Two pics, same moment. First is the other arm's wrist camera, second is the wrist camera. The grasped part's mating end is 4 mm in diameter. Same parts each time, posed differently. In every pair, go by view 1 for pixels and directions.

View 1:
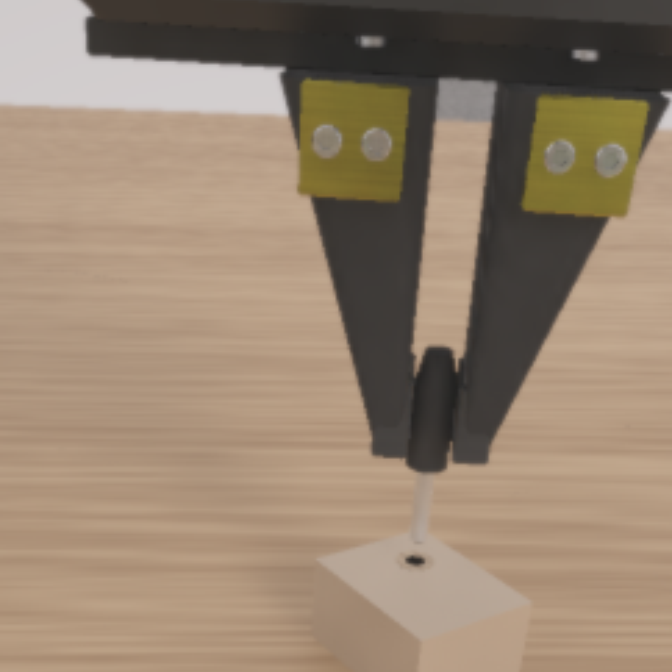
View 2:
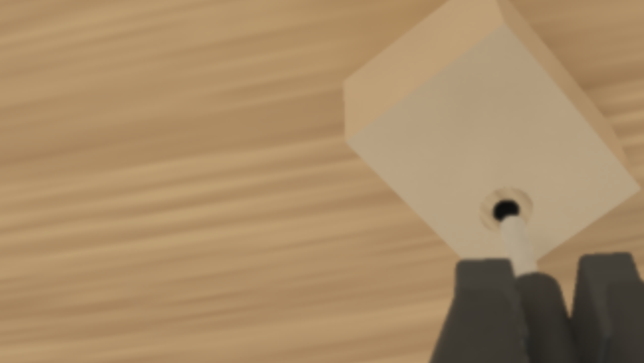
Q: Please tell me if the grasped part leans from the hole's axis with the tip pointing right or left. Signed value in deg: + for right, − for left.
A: 0
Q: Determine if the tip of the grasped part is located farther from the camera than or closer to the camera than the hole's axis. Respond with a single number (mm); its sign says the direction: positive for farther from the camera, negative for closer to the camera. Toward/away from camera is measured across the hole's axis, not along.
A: -1.6
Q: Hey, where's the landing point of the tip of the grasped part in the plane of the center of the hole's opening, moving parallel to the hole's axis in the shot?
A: [415, 564]
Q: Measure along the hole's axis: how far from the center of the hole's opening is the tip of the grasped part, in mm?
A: 6.1 mm

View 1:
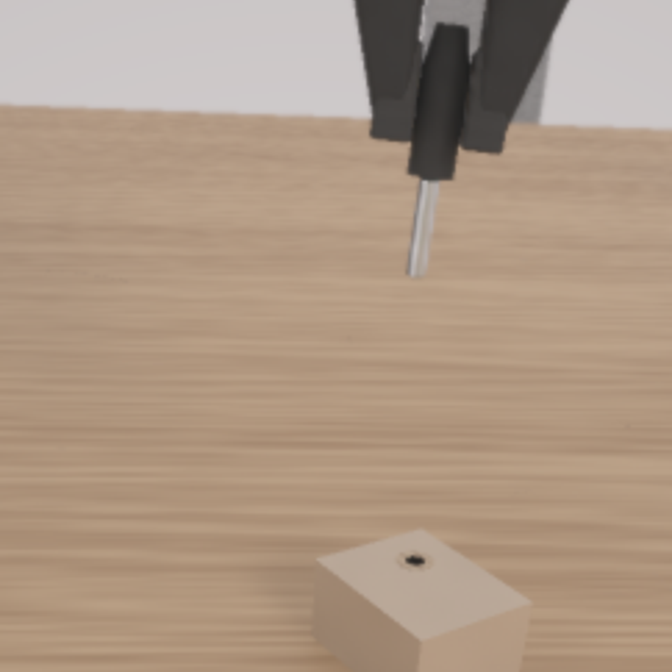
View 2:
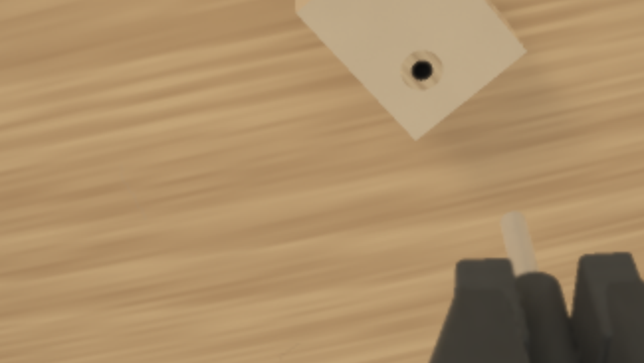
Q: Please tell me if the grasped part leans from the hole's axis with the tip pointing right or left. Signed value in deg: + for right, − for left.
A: -3
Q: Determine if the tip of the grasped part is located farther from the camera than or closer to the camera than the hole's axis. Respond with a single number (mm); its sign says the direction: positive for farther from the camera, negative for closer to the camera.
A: 1.0
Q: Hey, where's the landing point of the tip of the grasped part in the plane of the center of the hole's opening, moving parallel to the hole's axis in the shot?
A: [388, 556]
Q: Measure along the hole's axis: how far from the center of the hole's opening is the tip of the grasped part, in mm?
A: 61.5 mm
